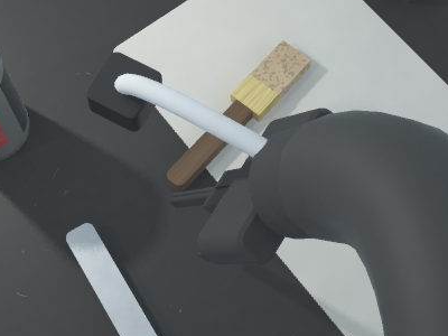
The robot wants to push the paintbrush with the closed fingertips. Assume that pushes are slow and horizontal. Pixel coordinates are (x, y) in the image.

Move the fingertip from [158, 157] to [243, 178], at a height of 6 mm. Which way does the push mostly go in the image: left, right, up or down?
right

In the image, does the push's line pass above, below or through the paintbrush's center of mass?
Below it

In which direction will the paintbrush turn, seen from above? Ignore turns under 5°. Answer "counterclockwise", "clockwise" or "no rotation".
counterclockwise
